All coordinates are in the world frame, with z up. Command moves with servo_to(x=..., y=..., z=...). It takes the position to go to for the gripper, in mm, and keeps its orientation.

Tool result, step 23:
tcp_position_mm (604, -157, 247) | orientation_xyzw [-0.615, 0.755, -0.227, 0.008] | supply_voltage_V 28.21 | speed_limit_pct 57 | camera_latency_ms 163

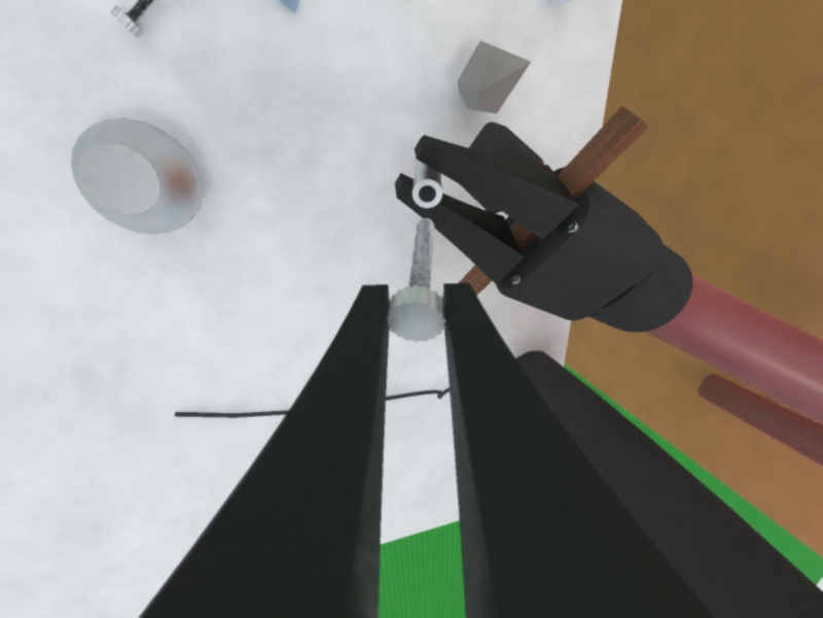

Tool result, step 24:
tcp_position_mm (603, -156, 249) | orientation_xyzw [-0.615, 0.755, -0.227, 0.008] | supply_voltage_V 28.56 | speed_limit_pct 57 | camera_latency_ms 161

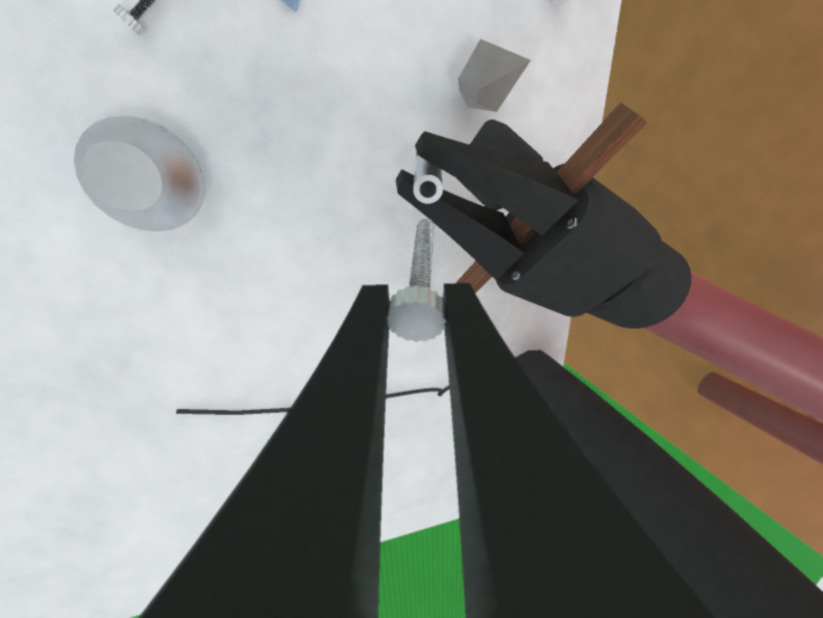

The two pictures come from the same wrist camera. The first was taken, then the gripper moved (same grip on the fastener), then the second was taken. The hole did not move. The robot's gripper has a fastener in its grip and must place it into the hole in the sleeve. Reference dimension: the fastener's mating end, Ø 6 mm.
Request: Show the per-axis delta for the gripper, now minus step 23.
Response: (-1, 1, 2)
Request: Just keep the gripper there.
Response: servo_to(x=603, y=-156, z=249)
